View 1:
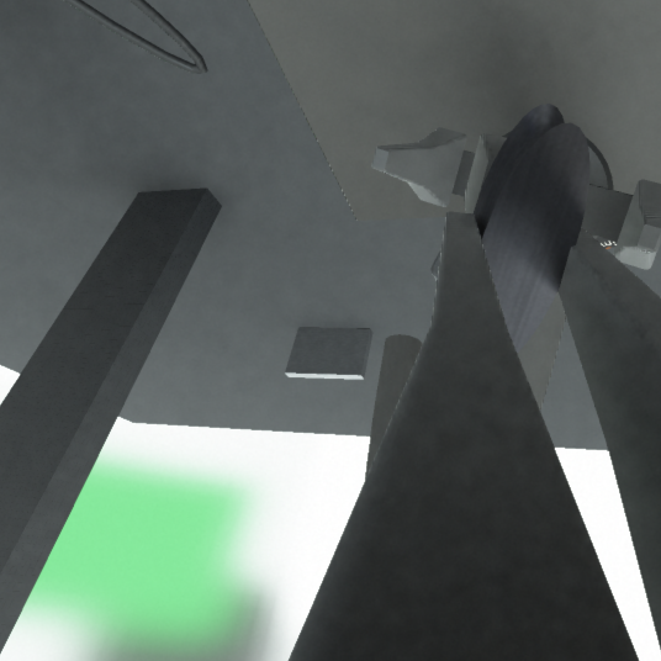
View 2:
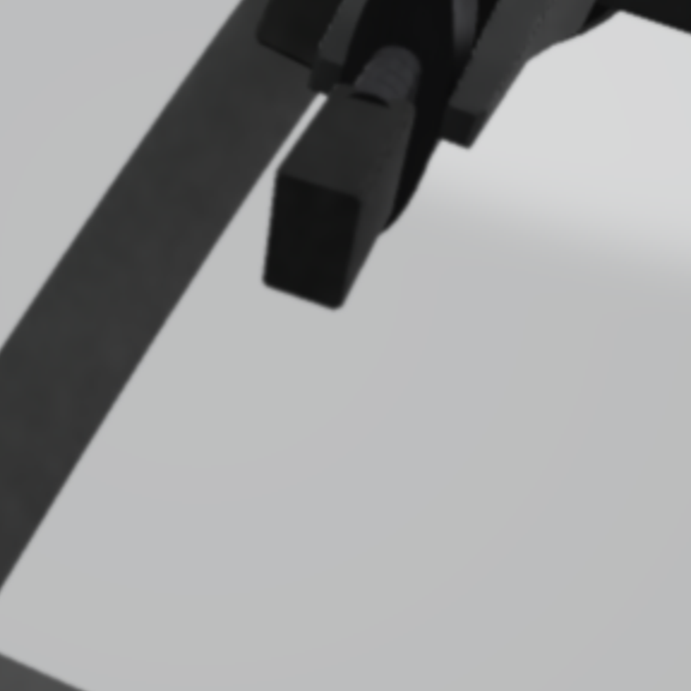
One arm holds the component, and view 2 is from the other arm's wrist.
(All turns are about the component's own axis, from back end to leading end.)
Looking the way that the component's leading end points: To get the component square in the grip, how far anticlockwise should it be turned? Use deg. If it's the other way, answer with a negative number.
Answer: 6
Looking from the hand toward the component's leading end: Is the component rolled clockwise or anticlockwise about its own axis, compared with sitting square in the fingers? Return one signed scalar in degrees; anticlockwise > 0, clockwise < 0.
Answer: -6
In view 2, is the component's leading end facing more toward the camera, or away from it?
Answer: toward
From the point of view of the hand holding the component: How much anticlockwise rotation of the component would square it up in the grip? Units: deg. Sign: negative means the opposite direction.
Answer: 6
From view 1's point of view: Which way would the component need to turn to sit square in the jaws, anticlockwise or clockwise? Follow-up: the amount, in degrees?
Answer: anticlockwise, 6 degrees
